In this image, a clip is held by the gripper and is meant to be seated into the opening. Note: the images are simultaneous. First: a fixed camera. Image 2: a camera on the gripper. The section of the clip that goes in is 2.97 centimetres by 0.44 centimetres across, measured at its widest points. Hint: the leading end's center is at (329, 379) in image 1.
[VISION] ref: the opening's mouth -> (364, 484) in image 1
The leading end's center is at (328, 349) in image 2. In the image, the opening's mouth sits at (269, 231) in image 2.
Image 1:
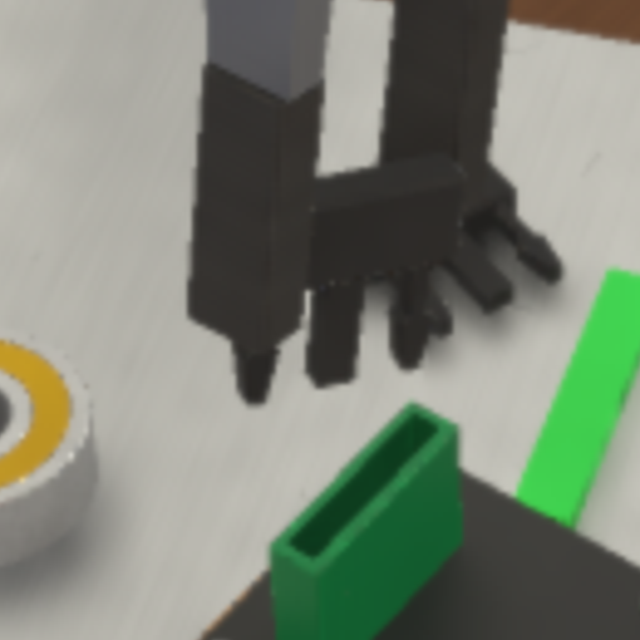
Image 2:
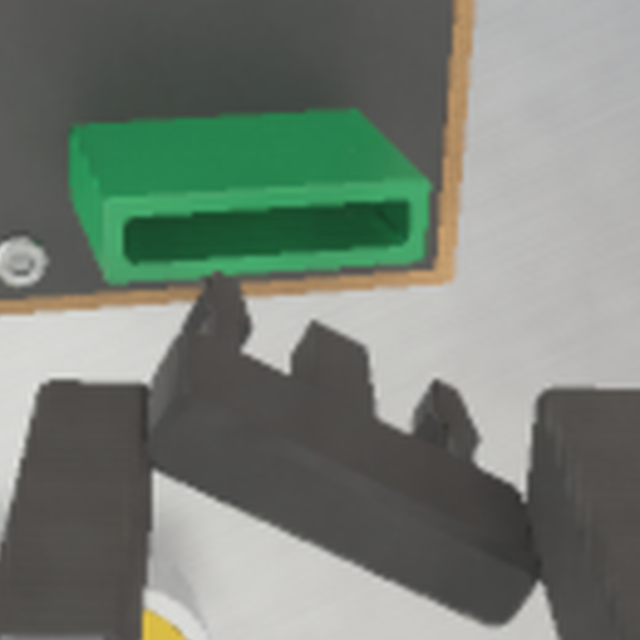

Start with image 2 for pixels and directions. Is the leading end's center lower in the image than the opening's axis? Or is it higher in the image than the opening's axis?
Lower
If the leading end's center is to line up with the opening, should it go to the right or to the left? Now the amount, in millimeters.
0.9 mm left
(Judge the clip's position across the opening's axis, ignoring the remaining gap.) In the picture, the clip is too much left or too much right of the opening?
Too much right
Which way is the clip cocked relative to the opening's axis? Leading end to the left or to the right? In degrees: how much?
13° right
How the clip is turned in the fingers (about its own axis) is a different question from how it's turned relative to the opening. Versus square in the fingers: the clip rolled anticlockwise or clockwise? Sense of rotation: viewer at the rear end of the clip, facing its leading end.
Clockwise
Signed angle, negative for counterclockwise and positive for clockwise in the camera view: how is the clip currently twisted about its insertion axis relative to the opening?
27°
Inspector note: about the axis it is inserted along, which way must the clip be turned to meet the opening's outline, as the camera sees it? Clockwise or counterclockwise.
counterclockwise
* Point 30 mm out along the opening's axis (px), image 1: (356, 343)
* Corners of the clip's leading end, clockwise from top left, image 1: (235, 389), (407, 350), (421, 368), (248, 408)
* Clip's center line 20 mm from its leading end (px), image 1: (341, 263)
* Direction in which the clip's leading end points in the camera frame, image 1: [-0.11, 0.77, 0.62]
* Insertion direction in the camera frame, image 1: [0.01, 0.65, 0.76]
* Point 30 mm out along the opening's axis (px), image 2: (347, 344)
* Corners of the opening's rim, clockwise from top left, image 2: (123, 217), (412, 198), (409, 245), (124, 265)
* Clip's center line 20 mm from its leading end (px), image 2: (337, 444)
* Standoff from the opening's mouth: 20.7 mm
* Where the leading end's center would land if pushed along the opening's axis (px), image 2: (276, 272)
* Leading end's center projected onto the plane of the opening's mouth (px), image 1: (336, 474)
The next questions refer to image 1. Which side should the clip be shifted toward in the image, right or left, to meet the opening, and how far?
Right, 4.0 mm
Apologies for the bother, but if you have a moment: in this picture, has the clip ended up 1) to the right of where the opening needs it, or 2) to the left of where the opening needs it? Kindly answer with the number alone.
2
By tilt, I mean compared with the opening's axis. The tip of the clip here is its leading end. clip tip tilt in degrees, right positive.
-8
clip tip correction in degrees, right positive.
8
